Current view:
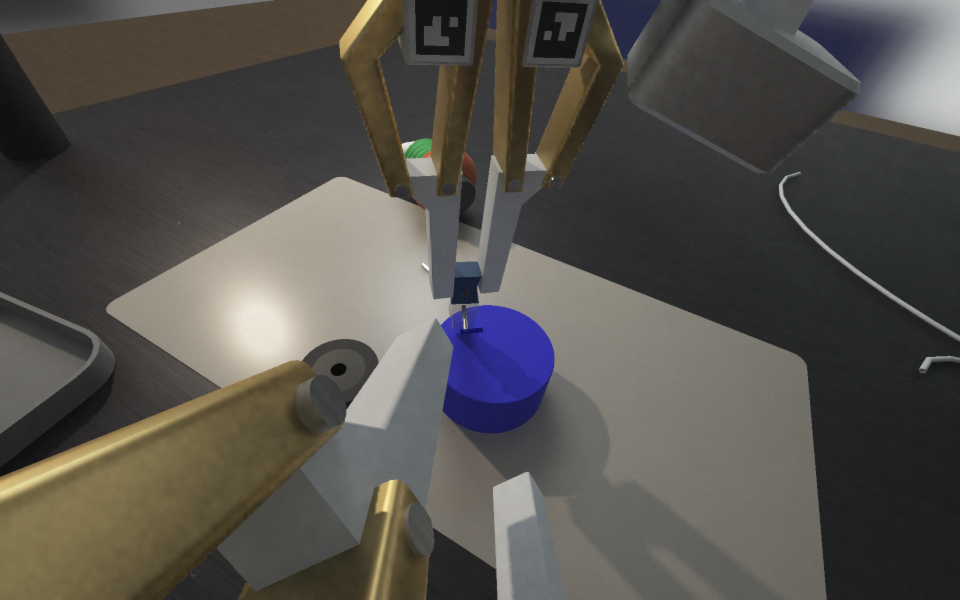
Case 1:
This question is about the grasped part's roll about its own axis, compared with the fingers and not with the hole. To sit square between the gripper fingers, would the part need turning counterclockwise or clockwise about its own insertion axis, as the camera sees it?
Counterclockwise
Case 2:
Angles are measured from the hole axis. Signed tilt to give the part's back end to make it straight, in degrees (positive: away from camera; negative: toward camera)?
+7°
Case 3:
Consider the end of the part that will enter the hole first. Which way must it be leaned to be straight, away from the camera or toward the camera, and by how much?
Toward the camera, 7°
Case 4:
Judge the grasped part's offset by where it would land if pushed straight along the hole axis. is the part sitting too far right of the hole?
no
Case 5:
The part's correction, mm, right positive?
5.0 mm
